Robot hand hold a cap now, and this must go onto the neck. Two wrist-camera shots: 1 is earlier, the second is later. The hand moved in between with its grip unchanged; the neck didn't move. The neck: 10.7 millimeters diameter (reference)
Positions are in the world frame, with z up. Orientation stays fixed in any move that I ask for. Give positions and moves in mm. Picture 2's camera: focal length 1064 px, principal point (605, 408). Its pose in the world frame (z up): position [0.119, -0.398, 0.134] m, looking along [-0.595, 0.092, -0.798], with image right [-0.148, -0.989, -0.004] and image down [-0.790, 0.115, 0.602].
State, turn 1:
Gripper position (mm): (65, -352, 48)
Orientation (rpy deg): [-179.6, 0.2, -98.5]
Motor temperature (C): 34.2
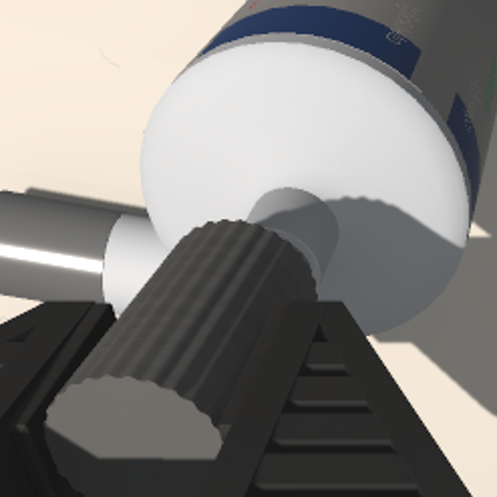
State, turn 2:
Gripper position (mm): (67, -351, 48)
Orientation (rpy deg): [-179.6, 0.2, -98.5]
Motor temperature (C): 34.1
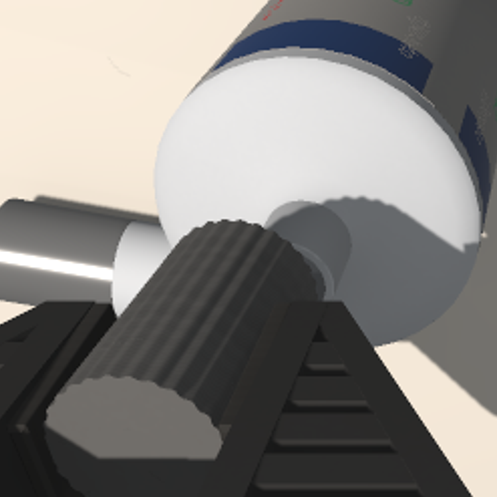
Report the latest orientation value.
[-179.6, 0.2, -98.5]
